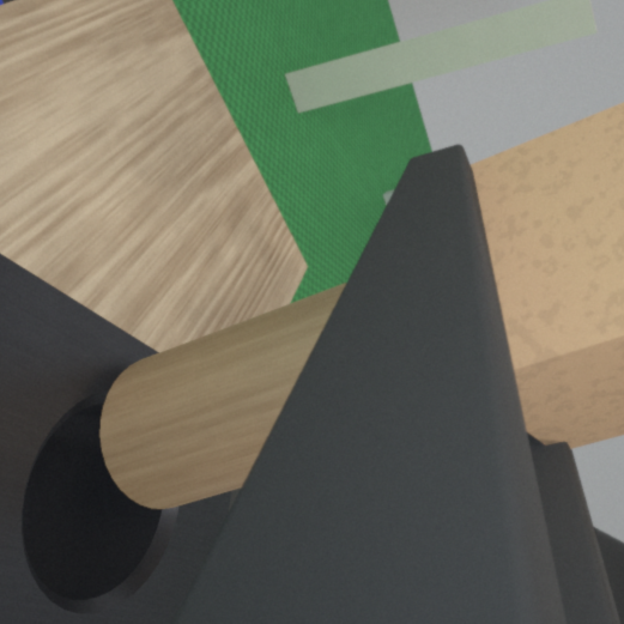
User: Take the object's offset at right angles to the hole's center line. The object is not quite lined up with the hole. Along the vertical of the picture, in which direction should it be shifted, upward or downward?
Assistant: Downward

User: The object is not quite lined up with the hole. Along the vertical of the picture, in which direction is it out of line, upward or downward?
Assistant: Upward

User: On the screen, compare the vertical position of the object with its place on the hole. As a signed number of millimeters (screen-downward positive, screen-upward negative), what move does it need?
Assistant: +9 mm

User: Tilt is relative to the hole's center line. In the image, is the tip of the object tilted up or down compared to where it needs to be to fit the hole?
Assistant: down

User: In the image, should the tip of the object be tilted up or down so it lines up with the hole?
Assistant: up

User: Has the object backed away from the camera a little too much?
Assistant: Yes

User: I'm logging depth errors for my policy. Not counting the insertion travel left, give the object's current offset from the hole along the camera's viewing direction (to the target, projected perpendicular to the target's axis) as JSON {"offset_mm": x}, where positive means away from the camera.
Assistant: {"offset_mm": 7}

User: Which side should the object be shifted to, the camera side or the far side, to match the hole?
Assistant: The camera side, 7 mm.

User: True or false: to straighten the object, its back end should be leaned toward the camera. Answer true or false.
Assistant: false
